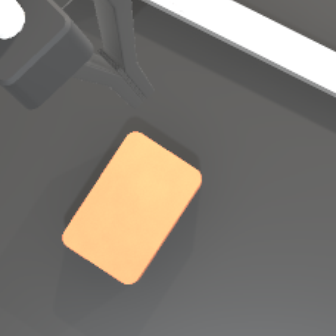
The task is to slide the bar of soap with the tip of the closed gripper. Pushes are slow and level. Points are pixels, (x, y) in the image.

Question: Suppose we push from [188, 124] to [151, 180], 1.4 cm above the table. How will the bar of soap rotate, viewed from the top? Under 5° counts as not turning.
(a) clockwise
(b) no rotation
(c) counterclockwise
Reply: b
